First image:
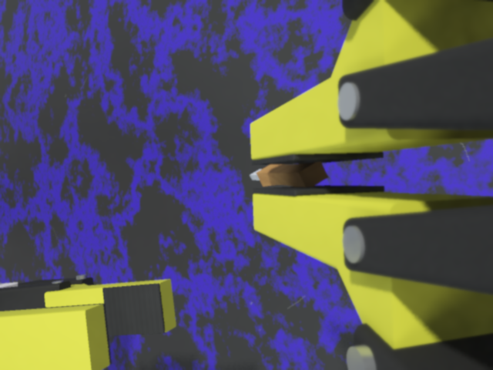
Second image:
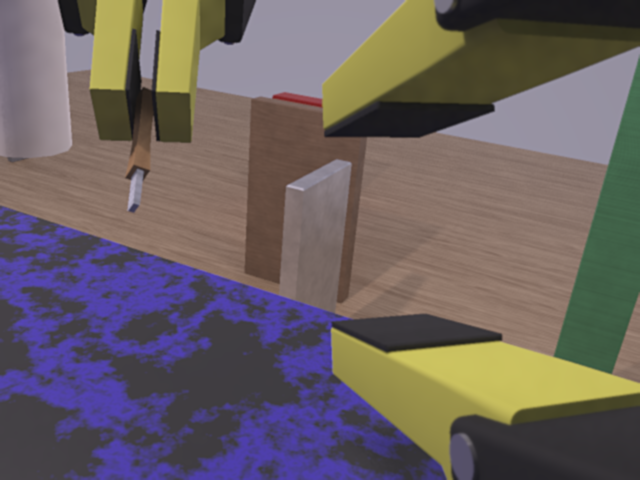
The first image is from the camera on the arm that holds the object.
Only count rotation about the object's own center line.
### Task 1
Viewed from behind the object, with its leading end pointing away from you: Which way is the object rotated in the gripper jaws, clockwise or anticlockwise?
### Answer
Anticlockwise
